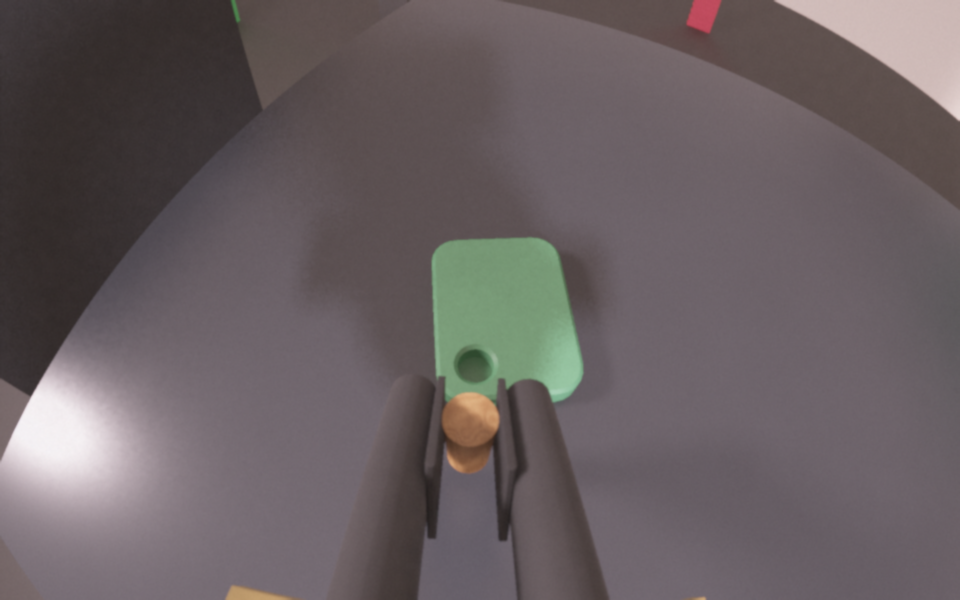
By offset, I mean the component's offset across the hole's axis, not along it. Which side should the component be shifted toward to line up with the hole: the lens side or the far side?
the far side
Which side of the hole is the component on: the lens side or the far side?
the lens side
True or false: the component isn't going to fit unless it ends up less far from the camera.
False
